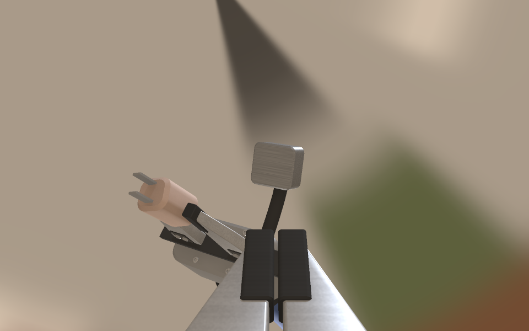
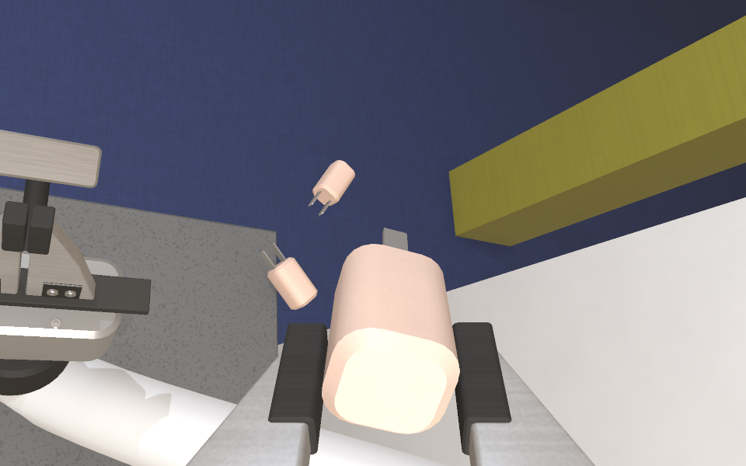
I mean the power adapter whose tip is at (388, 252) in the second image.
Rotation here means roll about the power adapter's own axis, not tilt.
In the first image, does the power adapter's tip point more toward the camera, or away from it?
Toward
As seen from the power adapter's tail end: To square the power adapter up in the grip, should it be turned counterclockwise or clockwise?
Counterclockwise
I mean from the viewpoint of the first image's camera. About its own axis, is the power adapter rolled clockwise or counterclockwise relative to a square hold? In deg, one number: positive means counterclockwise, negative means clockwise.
17
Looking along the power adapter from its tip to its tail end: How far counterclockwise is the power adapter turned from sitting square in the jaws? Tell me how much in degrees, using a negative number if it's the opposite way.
17
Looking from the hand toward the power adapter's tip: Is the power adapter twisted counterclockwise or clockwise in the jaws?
Clockwise
